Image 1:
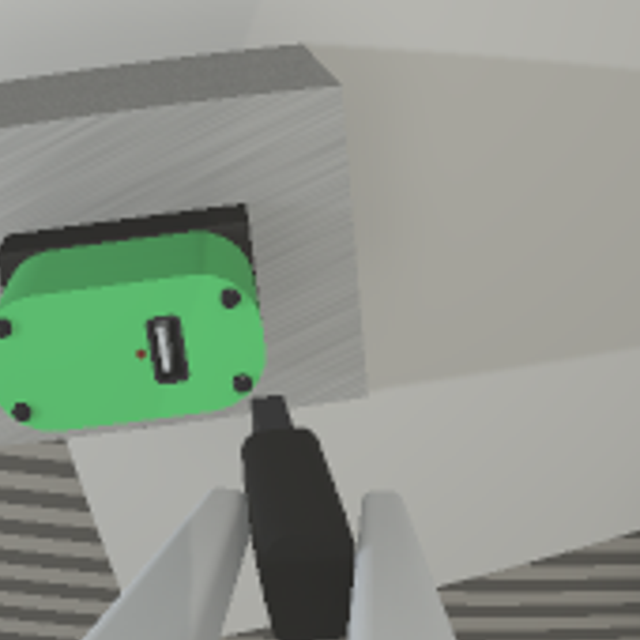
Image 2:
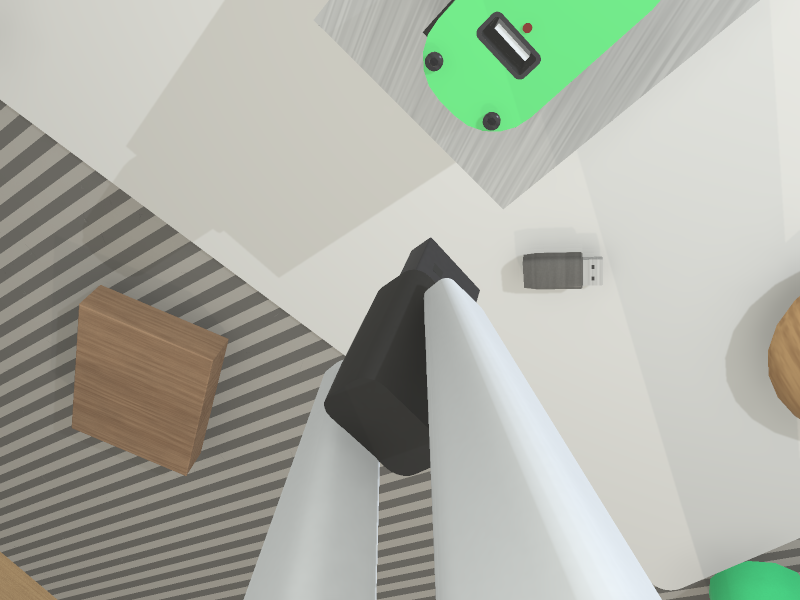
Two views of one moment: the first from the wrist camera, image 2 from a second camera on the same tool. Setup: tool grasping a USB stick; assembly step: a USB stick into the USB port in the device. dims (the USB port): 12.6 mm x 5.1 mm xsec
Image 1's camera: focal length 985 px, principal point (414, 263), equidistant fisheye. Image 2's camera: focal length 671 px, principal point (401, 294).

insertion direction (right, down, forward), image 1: [-0.21, -0.32, 0.92]
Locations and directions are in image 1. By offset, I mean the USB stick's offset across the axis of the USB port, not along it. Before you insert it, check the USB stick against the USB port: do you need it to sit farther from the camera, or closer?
Farther
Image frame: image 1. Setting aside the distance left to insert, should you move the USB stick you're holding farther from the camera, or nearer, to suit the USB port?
Farther
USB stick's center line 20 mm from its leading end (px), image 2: (416, 349)
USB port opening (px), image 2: (508, 46)
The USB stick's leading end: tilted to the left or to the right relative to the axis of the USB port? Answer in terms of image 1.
left
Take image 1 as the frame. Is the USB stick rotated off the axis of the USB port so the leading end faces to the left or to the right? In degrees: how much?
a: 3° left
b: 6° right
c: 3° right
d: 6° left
a
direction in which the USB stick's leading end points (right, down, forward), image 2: [0.25, -0.56, 0.79]
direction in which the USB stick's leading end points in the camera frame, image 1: [-0.26, -0.32, 0.91]
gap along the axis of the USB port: 60.6 mm
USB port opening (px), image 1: (167, 350)
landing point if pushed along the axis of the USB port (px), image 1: (244, 282)
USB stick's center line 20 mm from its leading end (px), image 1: (291, 514)
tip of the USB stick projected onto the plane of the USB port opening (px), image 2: (489, 137)
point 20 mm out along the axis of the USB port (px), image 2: (499, 71)
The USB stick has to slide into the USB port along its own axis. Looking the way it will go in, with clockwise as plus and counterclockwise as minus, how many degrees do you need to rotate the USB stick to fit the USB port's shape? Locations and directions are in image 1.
-4°
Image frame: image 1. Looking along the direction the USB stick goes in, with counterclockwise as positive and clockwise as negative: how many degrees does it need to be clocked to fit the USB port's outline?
4°
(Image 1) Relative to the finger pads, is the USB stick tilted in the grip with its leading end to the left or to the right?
left
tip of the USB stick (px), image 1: (269, 434)
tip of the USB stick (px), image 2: (446, 270)
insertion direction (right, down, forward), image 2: [0.22, -0.54, 0.81]
